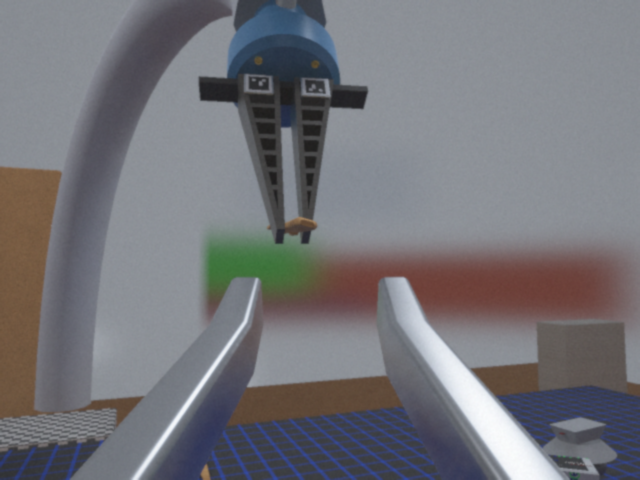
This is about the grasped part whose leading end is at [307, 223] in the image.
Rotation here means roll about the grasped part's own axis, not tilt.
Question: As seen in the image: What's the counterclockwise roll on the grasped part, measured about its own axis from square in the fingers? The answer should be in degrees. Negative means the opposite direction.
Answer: -14
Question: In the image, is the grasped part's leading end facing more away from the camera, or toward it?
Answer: Toward
